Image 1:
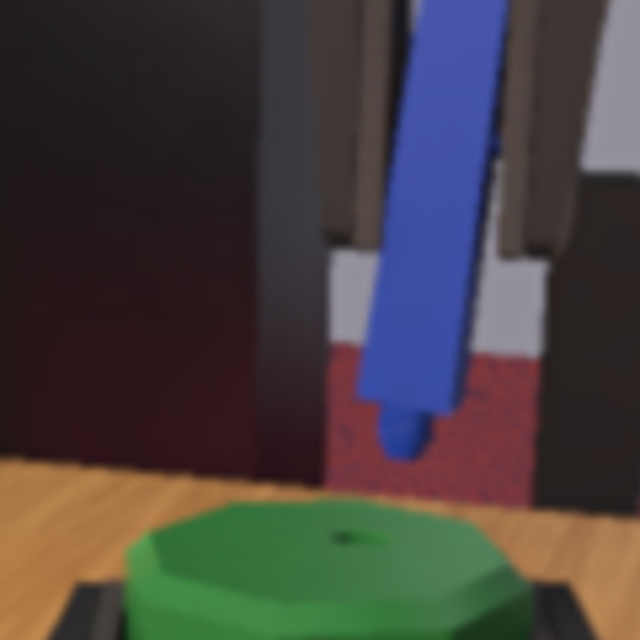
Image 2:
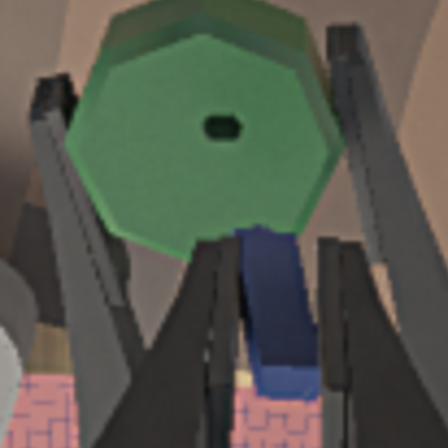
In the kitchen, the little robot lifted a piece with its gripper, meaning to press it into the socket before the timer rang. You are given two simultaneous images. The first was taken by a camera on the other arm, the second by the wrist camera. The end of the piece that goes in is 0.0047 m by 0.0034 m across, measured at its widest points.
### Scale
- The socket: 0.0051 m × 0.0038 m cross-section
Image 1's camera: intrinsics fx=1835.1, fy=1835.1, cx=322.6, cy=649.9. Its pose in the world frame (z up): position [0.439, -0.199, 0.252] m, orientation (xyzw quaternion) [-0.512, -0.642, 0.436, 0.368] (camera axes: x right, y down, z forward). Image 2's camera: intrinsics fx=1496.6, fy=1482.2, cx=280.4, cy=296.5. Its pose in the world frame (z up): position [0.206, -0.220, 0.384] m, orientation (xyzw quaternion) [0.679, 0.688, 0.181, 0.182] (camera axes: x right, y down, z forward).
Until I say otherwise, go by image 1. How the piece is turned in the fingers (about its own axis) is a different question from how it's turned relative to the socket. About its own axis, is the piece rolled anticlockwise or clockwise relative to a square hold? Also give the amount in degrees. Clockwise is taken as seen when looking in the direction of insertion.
Unclear from this view: probably between 23 deg clockwise and 8 deg anticlockwise. I'd look again from closer, or from another side.
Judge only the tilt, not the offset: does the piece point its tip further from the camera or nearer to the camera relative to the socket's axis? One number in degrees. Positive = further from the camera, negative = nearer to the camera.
0
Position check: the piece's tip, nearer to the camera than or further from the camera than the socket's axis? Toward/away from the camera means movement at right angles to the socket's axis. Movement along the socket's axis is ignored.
nearer
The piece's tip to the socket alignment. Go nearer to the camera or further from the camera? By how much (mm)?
10.7 mm further
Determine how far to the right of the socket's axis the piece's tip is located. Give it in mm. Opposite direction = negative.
3.2
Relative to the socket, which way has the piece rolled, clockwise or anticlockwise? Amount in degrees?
Can't tell exactly from this view: probably between 23 deg clockwise and 8 deg anticlockwise. I'd look again from closer, or from another side.
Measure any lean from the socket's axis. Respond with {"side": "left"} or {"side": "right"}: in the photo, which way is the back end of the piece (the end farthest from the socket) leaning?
{"side": "right"}
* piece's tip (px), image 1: (401, 457)
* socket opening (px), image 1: (361, 538)
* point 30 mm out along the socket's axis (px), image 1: (373, 197)
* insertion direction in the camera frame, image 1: [-0.03, 0.94, 0.35]
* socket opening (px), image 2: (222, 127)
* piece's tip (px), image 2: (259, 232)
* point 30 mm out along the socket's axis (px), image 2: (212, 232)
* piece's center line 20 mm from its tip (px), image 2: (274, 306)
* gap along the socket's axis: 10.3 mm
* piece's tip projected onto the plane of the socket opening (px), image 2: (260, 197)
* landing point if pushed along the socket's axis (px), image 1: (396, 575)
